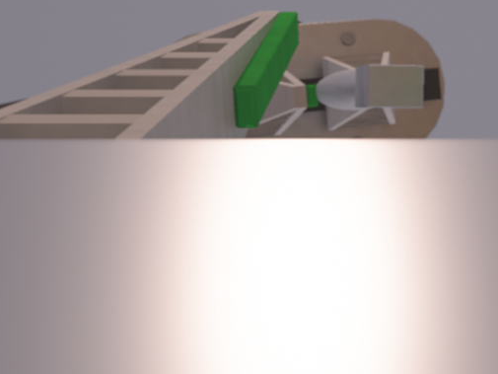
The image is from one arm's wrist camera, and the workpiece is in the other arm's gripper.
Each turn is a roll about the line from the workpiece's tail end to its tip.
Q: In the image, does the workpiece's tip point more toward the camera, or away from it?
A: toward

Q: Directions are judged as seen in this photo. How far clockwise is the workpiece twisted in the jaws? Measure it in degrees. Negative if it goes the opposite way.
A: 6

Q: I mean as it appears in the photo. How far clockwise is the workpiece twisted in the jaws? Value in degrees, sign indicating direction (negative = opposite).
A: 6

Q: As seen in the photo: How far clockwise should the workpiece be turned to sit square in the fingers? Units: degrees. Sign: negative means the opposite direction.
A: -6
